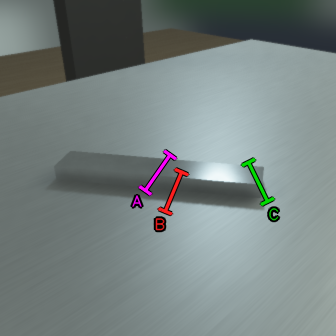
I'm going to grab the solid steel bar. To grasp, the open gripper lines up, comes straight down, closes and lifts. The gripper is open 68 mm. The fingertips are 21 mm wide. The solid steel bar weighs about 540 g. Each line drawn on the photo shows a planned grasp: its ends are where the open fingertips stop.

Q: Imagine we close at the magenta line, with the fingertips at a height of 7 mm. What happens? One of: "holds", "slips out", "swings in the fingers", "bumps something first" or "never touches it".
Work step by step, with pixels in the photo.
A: Open fingertips: [145, 190] and [170, 154]
Way in: clear.
The fingers overlap it by 6 mm from their tips.
Width at the pads: 32 mm
Once gripped, the pads press on it head-on.
Weight: about 540 g
Center of mass: [160, 173], 2 mm horizontally from the middle of where it's gripped
The pads can hold that.
Answer: holds
